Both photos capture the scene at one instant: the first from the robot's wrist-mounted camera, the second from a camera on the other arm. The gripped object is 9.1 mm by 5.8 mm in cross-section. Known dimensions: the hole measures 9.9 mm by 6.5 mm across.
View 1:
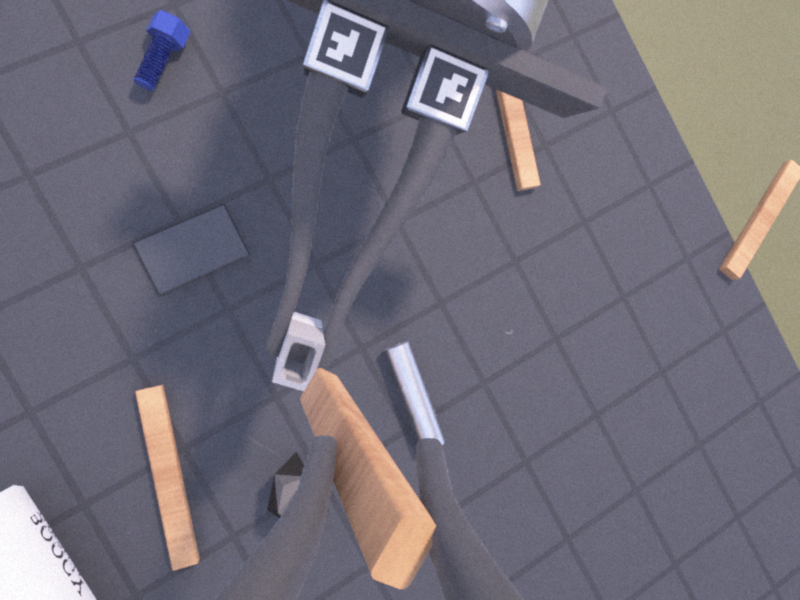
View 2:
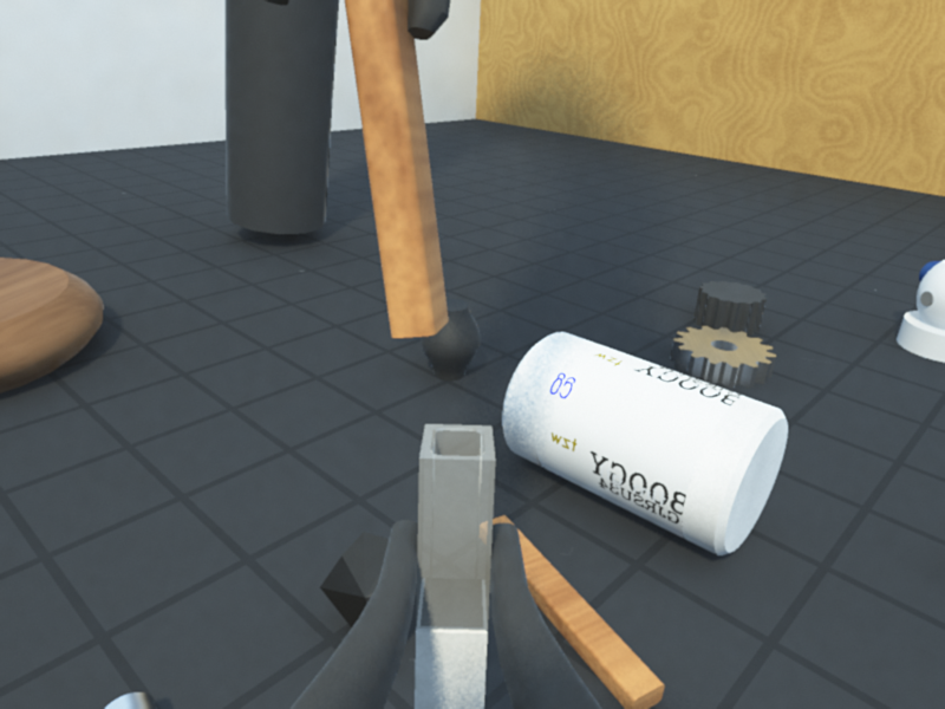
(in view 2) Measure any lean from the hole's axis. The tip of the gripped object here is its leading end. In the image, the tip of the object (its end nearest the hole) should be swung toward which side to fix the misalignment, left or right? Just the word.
left

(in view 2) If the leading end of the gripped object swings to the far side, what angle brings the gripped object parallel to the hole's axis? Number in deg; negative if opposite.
-0.4

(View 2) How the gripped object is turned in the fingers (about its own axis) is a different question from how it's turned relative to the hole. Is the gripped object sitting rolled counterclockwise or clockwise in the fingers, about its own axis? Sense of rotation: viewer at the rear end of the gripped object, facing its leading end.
Clockwise

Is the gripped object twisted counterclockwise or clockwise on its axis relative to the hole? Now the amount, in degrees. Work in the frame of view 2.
Clockwise, 11.4°

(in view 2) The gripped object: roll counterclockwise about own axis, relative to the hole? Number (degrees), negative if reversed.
-11.4

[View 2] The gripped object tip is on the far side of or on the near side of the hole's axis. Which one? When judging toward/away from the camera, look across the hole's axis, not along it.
Far side

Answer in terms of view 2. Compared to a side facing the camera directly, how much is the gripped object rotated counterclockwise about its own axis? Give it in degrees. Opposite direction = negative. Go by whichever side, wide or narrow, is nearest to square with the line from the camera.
-16.5

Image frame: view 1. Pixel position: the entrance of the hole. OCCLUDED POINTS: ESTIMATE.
(298, 363)

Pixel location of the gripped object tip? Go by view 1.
(319, 389)

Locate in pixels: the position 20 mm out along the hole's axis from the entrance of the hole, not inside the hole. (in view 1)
(297, 385)

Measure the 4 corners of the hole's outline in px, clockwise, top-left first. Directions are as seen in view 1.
(292, 341), (317, 349), (304, 385), (280, 378)

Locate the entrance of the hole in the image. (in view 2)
(458, 441)

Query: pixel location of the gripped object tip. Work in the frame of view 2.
(421, 328)

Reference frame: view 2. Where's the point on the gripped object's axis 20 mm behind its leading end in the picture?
(400, 171)

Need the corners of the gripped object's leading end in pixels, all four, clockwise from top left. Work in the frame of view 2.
(389, 338), (409, 322), (450, 319), (434, 335)

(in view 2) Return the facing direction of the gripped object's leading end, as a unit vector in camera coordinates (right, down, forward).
[0.11, 0.96, 0.25]

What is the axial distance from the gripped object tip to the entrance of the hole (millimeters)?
15 mm

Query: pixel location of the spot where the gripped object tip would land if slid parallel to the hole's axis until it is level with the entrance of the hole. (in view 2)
(419, 437)

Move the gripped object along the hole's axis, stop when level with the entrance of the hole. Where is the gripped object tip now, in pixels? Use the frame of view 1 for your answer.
(317, 372)
